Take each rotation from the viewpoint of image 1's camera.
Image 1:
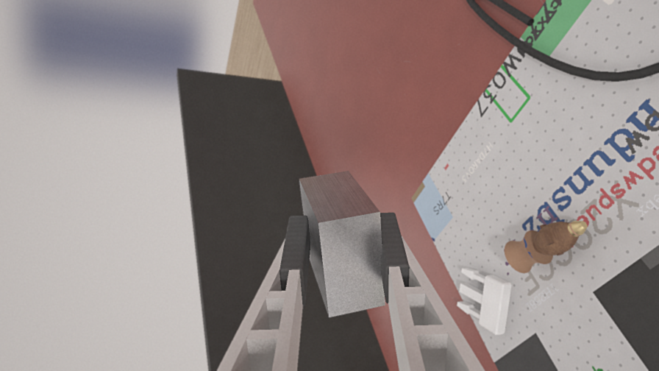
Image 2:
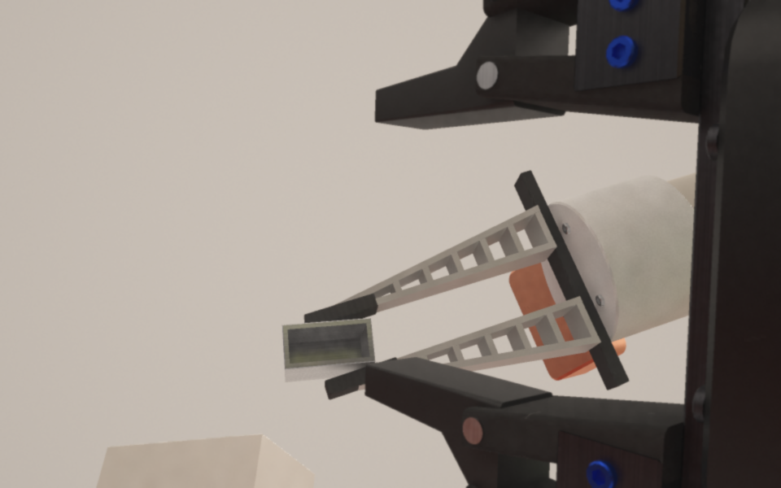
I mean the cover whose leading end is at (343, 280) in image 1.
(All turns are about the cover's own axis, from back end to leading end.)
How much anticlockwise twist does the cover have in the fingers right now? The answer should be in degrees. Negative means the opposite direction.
12.8
